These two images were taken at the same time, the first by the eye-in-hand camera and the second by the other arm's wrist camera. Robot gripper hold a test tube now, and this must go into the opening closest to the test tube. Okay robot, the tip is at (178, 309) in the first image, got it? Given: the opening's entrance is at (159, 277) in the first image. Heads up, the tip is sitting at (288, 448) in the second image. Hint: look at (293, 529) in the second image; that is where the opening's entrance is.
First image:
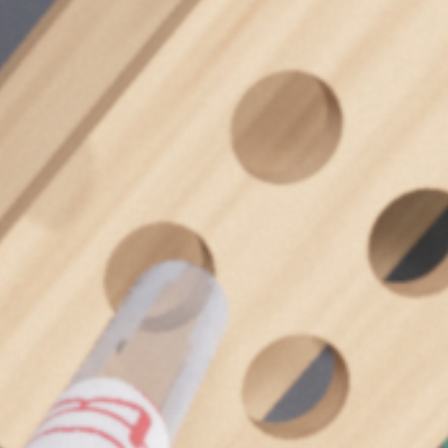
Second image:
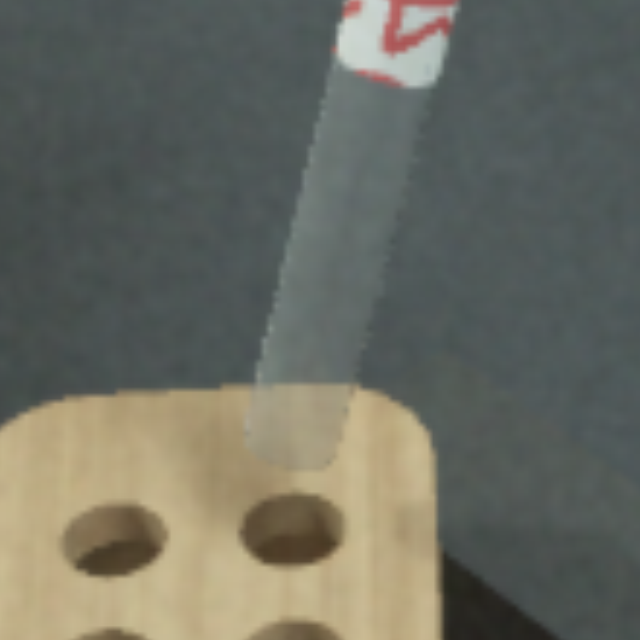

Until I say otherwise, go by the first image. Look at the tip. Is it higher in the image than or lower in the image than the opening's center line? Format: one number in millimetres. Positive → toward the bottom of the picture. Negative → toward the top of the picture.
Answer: +0.1

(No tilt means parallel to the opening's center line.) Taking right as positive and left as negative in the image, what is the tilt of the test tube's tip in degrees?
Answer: 22°

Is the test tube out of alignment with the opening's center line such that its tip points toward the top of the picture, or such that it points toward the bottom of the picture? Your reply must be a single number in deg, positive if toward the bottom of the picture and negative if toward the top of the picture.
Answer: +1

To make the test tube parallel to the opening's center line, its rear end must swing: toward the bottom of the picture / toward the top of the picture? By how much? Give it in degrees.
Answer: 1° down

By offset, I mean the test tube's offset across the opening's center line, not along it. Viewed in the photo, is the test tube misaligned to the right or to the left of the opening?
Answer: Left

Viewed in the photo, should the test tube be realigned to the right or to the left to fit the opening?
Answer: Right

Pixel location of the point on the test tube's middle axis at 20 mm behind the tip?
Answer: (141, 375)

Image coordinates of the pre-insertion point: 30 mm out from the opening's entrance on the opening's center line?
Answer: (254, 385)

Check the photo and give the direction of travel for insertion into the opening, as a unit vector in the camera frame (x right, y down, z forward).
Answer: [-0.12, -0.35, 0.93]

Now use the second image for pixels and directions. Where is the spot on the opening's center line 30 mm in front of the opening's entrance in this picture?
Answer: (261, 262)

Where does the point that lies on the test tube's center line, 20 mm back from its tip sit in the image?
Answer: (341, 242)

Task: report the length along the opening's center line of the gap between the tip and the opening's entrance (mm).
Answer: 9.2

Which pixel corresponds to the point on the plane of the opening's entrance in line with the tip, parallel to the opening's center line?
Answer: (297, 526)

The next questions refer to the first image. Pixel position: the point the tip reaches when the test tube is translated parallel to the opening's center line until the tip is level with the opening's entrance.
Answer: (152, 279)
